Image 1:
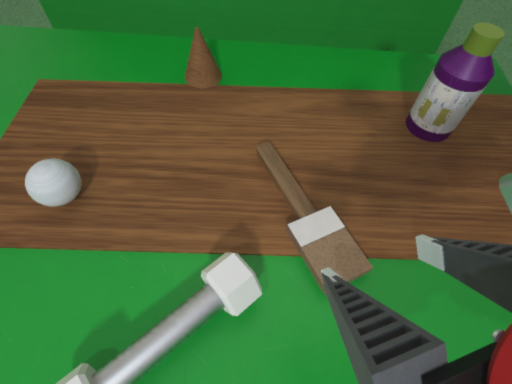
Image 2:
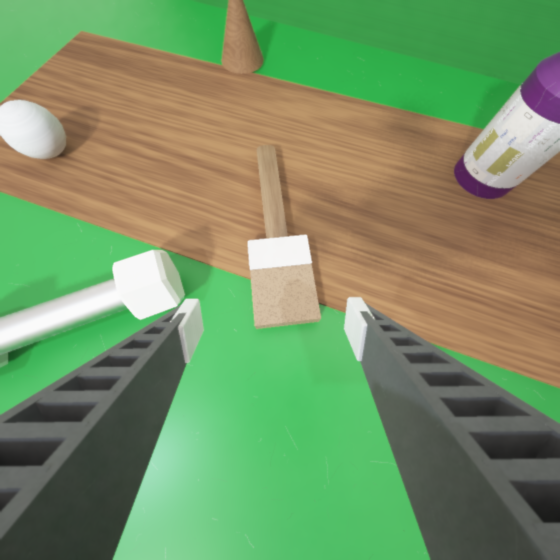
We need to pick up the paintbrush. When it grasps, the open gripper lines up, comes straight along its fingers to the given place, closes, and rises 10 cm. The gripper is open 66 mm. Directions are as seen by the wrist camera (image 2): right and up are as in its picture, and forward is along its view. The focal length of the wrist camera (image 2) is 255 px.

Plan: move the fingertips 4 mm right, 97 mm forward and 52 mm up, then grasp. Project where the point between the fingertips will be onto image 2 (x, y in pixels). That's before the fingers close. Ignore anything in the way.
(281, 236)

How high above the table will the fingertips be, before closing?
12 mm

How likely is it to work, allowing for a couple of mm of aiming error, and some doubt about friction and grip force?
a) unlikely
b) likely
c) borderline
b
